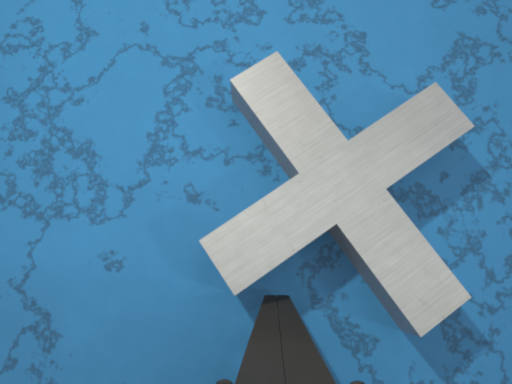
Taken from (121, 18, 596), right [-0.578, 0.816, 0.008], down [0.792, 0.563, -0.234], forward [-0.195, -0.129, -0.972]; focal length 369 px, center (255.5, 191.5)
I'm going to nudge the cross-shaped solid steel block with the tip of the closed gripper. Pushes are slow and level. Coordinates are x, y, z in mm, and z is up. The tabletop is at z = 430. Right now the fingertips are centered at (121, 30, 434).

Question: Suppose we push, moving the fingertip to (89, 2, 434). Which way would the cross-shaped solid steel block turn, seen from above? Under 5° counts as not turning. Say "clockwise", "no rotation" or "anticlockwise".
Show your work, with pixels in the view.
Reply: The push goes from (276, 298) to (266, 198).
In the view, it goes mostly up.
The center of mass is at (337, 186). Projected to the push's height, it's at (334, 189).
The push's line passes left of the center of mass.
Pushing up, left of the center of mass, turns it clockwise.
Answer: clockwise

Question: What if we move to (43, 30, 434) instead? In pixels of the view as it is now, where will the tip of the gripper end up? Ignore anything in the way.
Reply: (372, 154)

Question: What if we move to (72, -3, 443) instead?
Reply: (280, 157)
